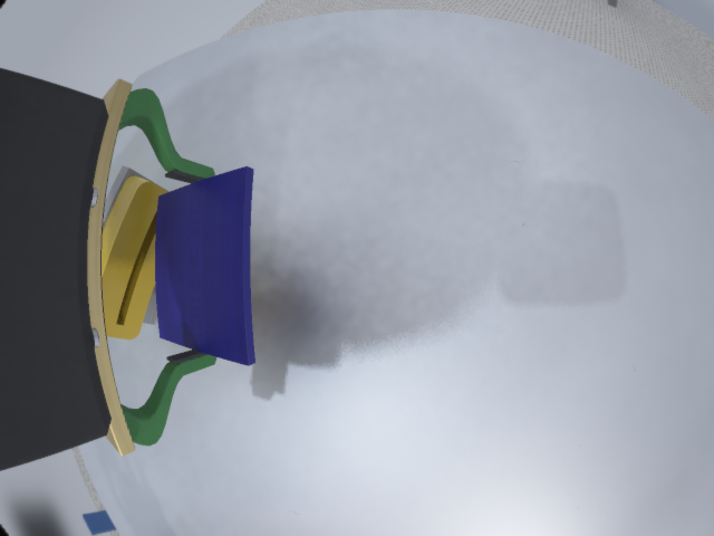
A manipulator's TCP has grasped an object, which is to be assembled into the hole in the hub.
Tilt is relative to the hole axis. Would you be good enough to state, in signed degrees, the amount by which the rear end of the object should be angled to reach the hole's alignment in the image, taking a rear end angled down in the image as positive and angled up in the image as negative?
+12°
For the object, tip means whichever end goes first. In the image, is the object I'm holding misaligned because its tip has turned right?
No
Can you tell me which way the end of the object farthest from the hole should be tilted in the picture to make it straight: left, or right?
Left
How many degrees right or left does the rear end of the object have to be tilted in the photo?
16° left.
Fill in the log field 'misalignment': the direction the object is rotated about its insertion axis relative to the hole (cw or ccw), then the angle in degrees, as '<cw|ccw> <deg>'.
ccw 16
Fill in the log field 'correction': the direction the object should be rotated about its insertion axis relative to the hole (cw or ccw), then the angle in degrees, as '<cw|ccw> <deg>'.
cw 16
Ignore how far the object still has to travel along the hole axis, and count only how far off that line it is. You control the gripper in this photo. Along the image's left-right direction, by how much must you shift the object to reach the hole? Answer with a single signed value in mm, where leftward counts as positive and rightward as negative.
+7 mm
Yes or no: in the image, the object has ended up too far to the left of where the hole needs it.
No
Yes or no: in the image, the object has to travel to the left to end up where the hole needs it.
Yes
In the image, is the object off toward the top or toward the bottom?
Top
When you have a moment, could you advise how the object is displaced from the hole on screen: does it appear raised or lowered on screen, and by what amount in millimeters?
Raised, 3 mm
